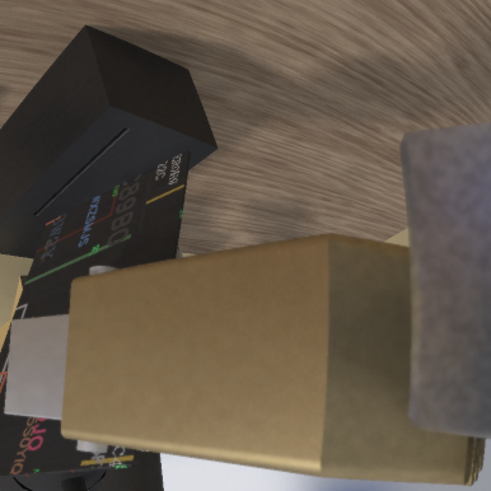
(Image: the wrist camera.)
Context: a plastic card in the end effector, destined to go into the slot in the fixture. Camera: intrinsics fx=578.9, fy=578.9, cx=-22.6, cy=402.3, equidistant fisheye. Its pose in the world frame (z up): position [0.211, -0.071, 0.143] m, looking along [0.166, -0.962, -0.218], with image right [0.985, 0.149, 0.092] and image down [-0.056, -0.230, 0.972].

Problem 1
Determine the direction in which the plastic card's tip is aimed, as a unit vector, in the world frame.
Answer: [0.42, -0.14, -0.90]
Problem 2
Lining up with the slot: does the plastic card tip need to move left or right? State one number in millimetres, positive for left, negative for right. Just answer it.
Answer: 9.7
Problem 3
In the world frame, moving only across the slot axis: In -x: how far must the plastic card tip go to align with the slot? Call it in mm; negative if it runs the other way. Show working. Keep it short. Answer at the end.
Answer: Move right ≈ -9.7 mm, along [0.90, 0.43, 0.00]
Move away from the camera ≈ 19.2 mm, along [0.43, -0.90, 0.00]
x: -9.7 × 0.9 + 19.2 × 0.43 = -0.5 mm
Answer: 0.5
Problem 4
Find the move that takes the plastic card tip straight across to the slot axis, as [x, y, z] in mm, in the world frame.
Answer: [-0.5, -21.5, 0.0]
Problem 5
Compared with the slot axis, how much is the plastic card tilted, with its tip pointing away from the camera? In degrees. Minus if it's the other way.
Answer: 19
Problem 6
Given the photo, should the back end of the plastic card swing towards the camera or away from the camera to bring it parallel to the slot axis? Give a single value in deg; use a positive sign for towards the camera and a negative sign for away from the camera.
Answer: -19
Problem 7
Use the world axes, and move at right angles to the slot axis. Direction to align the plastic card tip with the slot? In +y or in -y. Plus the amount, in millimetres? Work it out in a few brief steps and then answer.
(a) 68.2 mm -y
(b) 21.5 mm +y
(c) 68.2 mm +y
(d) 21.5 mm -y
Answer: Move right ≈ -9.7 mm, along [0.90, 0.43, 0.00]
Move away from the camera ≈ 19.2 mm, along [0.43, -0.90, 0.00]
y: -9.7 × 0.43 + 19.2 × -0.9 = -21.5 mm
Answer: d
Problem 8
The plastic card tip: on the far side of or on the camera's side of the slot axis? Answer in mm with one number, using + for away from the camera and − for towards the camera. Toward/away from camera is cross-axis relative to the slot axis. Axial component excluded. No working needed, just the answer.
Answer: -19.2
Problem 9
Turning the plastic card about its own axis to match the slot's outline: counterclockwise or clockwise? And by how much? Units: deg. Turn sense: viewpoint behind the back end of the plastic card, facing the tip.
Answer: counterclockwise, 12°
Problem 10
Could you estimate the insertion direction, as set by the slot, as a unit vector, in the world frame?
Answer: [0.00, 0.00, -1.00]
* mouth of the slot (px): [76, 175]
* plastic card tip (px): [112, 189]
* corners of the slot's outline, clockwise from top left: [34, 214], [123, 130], [126, 131], [37, 214]
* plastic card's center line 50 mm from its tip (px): [72, 332]
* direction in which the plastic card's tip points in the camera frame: [0.31, -0.86, 0.40]
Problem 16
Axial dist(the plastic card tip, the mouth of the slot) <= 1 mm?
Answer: no
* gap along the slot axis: 19.6 mm
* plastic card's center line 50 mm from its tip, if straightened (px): [146, 359]
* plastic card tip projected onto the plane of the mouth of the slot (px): [99, 136]
